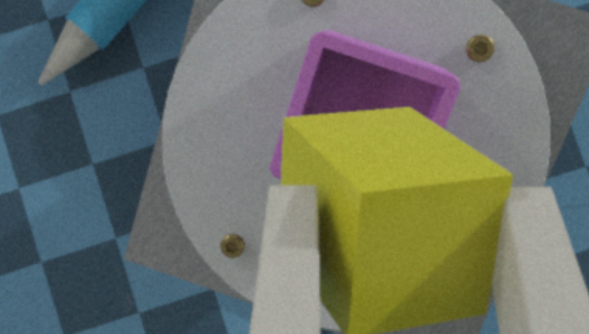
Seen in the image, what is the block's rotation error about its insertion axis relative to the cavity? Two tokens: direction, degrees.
anticlockwise 17
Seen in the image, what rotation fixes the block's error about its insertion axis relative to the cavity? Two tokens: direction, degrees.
clockwise 17
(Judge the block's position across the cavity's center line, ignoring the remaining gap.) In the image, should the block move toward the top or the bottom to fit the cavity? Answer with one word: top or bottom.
top
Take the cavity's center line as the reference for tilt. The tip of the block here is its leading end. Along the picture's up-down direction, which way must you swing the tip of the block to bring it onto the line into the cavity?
Downward
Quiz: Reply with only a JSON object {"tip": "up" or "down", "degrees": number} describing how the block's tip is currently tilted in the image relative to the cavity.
{"tip": "up", "degrees": 12}
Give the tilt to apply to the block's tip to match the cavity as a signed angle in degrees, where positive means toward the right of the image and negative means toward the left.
+25°
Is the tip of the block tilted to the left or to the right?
The tip is tilted to the left.
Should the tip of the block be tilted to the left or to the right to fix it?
The tip should be tilted to the right.
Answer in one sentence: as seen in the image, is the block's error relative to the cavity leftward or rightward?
Its error is leftward.
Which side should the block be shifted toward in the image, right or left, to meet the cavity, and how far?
Right, 2.8 mm
